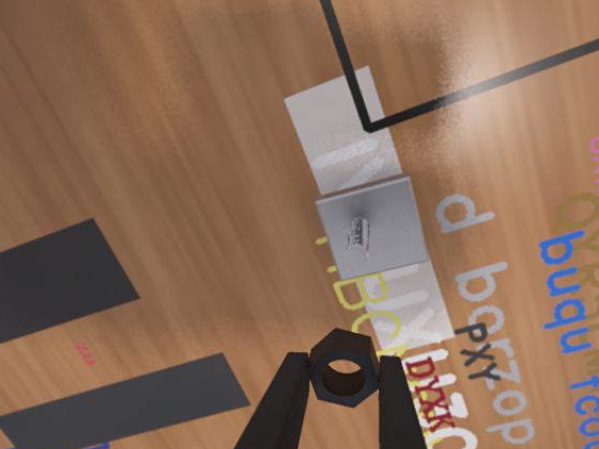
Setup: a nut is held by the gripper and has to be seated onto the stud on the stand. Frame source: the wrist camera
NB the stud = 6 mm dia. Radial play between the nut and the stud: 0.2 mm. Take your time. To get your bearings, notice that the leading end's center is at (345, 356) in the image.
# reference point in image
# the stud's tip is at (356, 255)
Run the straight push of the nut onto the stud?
Yes. It's lined up and straight, so slide it straight on.
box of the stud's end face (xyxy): [345, 244, 367, 265]
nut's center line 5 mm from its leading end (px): (343, 378)
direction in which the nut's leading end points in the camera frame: [0.06, -0.33, 0.94]
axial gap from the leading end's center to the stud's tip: 40.8 mm
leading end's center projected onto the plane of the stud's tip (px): (356, 255)
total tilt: 0°
